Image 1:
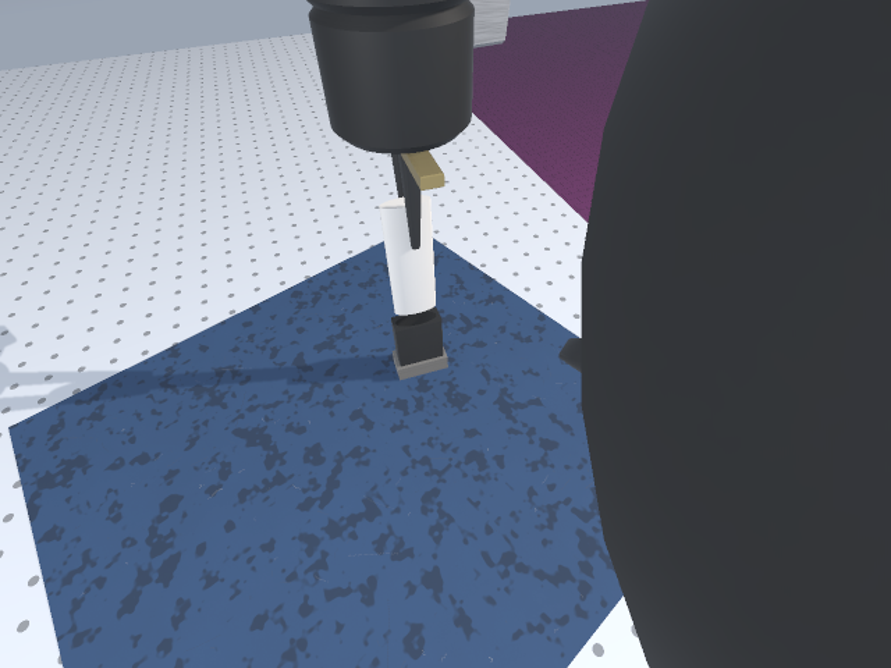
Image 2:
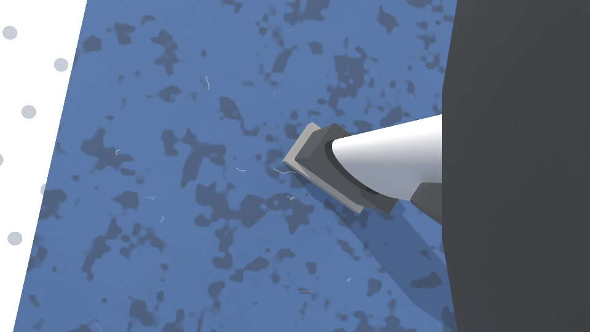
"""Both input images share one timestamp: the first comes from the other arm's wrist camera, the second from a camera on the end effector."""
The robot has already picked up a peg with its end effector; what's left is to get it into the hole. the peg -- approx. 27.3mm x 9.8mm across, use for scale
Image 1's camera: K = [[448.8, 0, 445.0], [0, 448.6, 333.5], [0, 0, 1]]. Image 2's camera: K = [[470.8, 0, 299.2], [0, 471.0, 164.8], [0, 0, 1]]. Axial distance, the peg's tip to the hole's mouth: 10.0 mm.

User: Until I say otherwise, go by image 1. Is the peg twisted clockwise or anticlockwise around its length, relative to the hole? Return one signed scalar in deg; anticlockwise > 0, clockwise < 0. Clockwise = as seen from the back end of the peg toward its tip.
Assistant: 0.0

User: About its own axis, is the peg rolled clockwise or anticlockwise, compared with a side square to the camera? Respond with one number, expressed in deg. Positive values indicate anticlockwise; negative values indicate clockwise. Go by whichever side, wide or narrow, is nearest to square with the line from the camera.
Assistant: 11.3
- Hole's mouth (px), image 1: (416,319)
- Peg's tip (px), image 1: (415,308)
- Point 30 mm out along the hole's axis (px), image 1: (412,284)
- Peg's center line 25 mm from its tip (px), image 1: (412,278)
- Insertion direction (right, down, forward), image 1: [0.02, 0.68, 0.74]
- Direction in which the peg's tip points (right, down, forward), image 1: [0.02, 0.67, 0.74]
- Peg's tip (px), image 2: (369,168)
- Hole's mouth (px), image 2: (361,168)
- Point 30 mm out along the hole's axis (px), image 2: (393,169)
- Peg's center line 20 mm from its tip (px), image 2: (393,169)
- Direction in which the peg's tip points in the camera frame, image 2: [-0.15, 0.00, 0.99]
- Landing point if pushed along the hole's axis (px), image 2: (360,168)
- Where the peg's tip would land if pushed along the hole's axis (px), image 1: (416,318)
